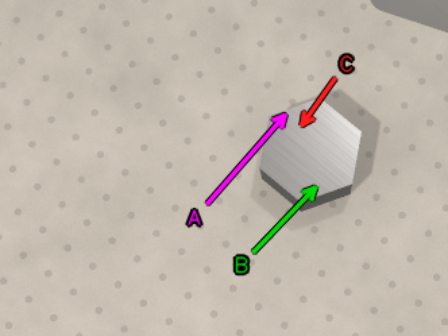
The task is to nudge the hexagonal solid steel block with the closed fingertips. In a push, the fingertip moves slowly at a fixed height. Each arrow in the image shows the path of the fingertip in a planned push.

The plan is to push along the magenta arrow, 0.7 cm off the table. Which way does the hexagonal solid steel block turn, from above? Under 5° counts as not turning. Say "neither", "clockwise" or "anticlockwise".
clockwise
